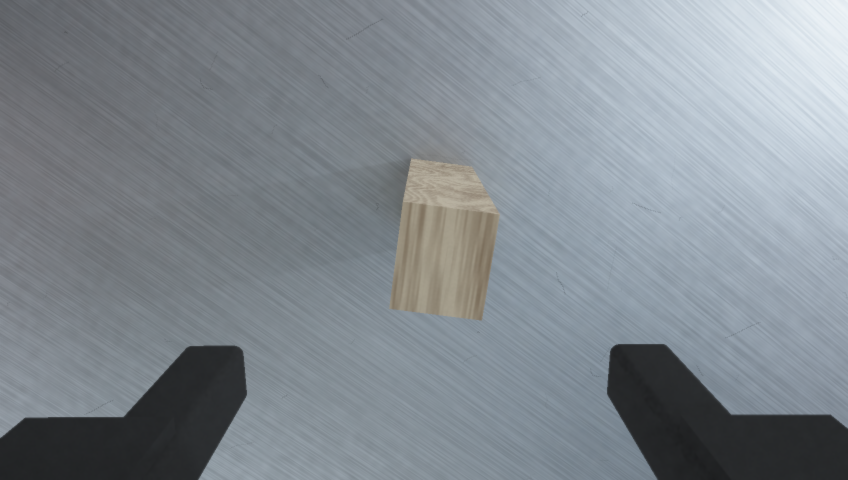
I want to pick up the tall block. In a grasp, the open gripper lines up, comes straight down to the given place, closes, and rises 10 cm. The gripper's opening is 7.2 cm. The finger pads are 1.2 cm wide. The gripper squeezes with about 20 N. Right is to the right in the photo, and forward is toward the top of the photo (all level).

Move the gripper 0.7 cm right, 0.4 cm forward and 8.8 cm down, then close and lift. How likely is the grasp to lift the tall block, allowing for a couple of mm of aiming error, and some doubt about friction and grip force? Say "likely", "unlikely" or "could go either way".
likely
